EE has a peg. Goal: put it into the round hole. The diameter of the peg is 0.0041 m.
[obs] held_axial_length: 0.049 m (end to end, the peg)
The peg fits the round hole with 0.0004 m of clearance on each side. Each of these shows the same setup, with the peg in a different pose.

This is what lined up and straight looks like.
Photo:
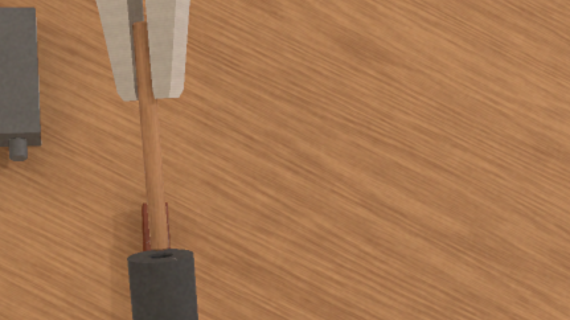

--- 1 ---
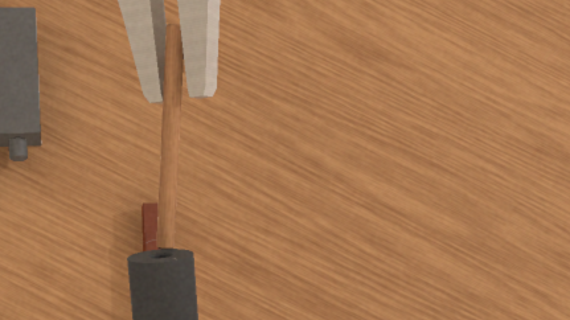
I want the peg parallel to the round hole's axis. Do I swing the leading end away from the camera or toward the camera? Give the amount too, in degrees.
Toward, 3°
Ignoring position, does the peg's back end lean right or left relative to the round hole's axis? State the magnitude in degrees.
Right, 7°
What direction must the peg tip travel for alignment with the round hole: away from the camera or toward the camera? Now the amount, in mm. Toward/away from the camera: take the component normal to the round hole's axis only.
Toward, 3 mm
